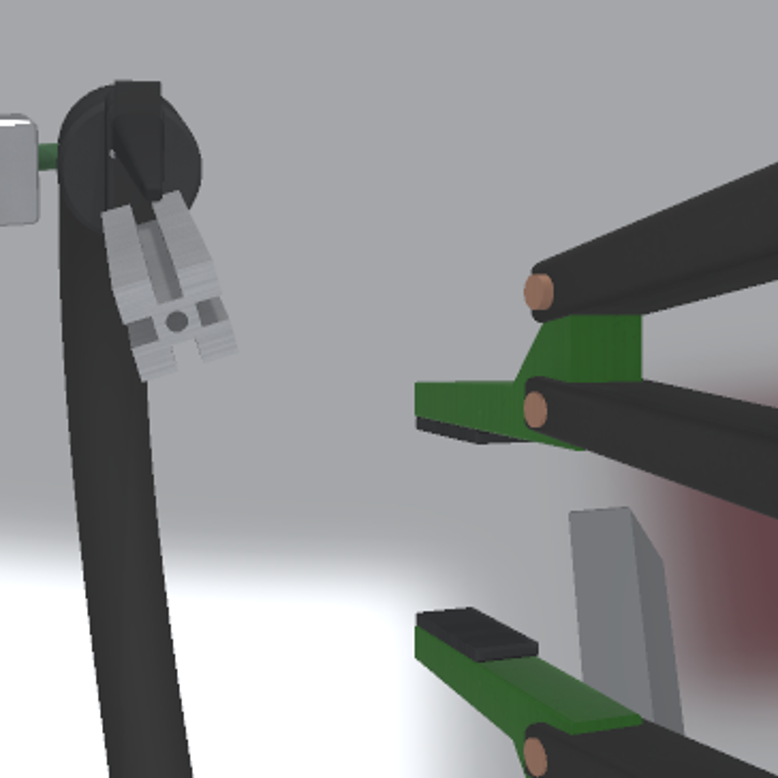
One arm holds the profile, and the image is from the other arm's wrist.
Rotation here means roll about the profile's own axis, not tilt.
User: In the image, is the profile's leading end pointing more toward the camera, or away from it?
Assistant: toward

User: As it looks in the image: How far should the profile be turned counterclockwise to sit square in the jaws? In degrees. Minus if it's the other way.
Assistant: -17

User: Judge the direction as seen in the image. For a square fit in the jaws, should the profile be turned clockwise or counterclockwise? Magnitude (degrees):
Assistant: 17° clockwise

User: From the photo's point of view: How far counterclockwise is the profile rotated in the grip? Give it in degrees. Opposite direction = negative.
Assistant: 17
